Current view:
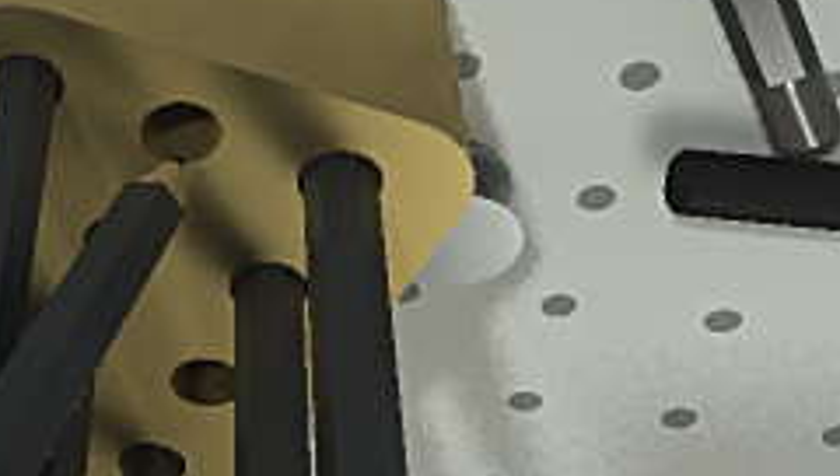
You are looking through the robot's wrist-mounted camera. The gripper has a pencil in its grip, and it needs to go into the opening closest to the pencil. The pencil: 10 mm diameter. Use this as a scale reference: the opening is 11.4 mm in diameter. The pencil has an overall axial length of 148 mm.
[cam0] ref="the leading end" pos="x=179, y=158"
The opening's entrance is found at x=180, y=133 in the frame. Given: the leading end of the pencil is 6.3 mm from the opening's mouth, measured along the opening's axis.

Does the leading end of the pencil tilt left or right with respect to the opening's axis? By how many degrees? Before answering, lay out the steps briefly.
Leading end at x=179, y=158
50 mm back along its center line: x=75, y=330
If it were straight, that would be at x=168, y=423
The difference has a component of 95.1 px left
At about 8.86 px/mm, that's 95.1 / 8.86 = 10.7 mm
Its tail end leans asin(10.7 / 50) = 12° that way, so its leading end points right
Answer: right, 12°
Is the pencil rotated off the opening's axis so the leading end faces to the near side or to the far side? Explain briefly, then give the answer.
Leading end at x=179, y=158
50 mm back along its center line: x=75, y=330
If it were straight, that would be at x=168, y=423
The difference has a component of 69.5 px to the near side
At about 5.82 px/mm, that's 69.5 / 5.82 = 11.9 mm
Its tail end leans asin(11.9 / 50) = 14° that way, so its leading end points to the far side
Answer: far side
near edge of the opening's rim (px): x=181, y=101
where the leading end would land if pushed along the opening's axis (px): x=181, y=131
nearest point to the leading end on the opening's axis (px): x=179, y=160
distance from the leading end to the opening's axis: 0.4 mm
